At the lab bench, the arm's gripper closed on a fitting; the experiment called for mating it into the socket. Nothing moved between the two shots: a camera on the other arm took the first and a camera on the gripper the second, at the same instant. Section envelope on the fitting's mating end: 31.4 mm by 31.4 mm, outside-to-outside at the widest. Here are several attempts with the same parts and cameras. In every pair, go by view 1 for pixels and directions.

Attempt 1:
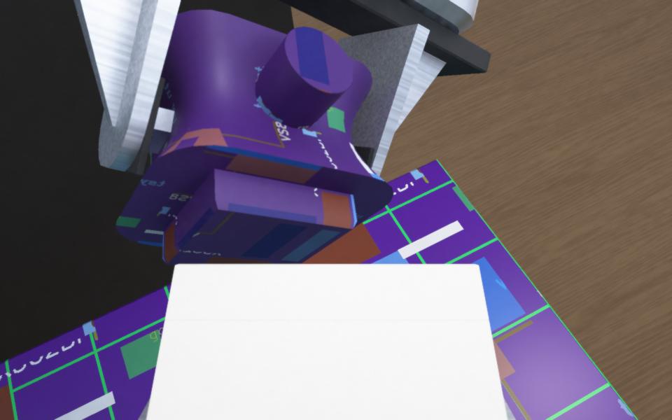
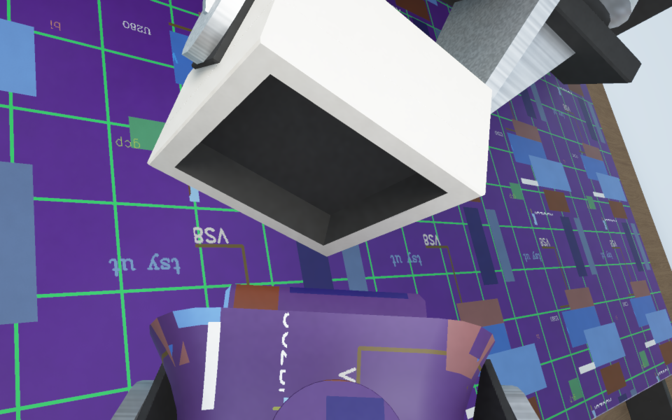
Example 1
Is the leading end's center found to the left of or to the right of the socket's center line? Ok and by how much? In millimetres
Left, 14 mm

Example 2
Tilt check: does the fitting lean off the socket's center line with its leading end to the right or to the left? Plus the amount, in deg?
Right, 7°

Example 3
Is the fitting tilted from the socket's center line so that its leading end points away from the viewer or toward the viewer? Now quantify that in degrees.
Away, 9°
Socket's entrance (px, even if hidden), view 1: [326, 321]
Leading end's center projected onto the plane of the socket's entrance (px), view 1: [249, 338]

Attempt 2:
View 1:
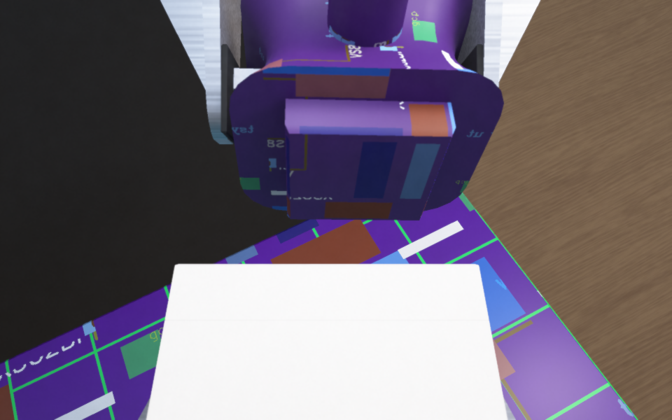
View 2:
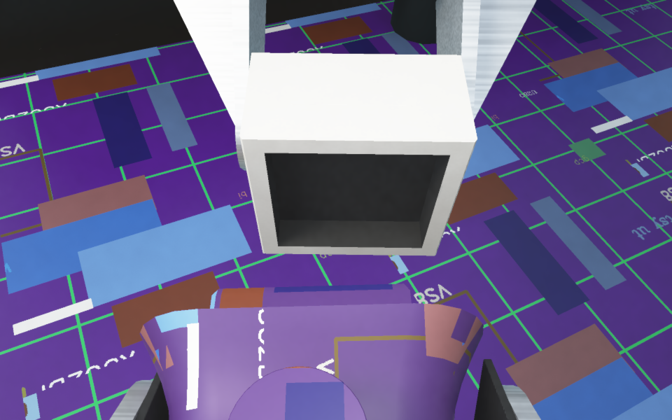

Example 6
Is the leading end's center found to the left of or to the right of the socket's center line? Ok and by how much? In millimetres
Right, 7 mm

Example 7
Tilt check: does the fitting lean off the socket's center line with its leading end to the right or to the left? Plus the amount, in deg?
Right, 1°

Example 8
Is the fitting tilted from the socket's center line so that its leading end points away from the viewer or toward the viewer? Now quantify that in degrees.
Away, 2°
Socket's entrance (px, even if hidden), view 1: [326, 321]
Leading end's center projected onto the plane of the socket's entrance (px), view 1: [368, 313]
